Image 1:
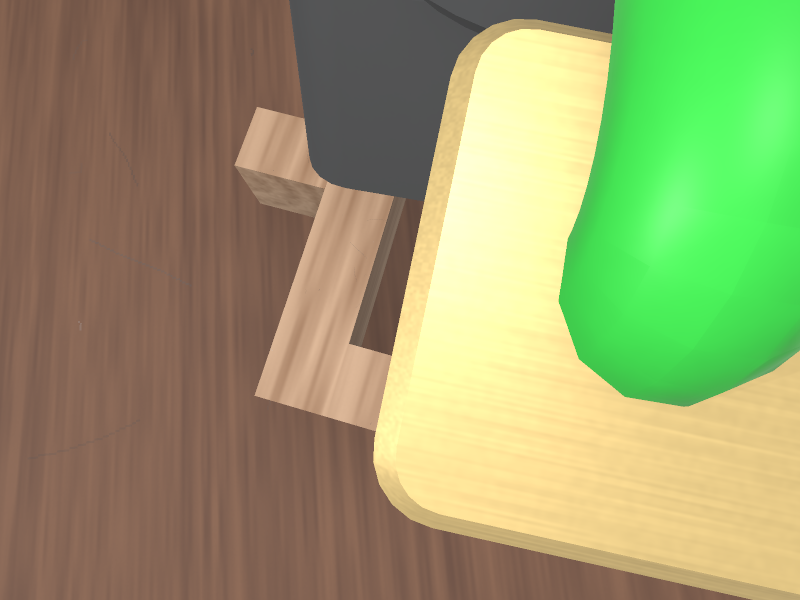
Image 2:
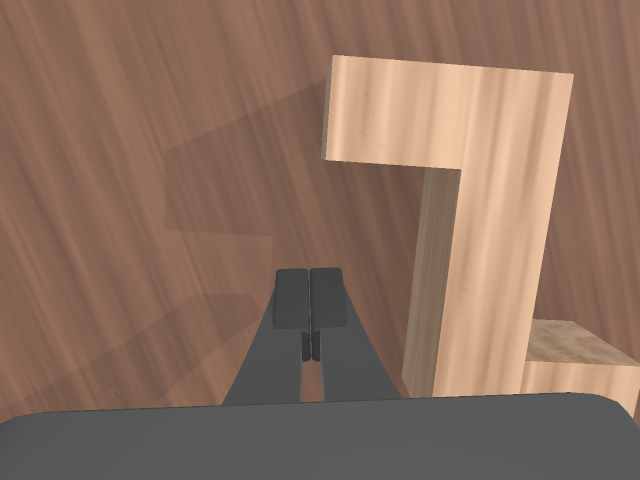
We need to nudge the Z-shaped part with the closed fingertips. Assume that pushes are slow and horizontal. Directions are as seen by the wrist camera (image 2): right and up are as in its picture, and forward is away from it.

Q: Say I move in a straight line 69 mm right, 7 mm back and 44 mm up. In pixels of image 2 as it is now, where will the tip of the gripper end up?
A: (570, 116)

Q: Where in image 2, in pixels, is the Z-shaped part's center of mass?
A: (471, 254)

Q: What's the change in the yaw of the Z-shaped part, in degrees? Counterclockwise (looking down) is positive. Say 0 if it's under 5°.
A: -32
